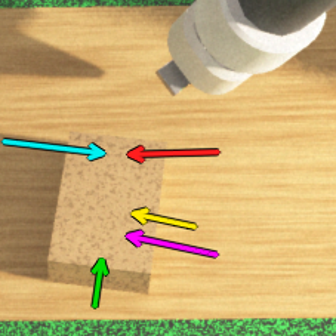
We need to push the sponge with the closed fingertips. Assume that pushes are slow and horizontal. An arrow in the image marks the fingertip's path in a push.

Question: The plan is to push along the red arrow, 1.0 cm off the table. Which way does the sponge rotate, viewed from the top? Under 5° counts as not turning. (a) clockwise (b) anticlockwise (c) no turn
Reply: b
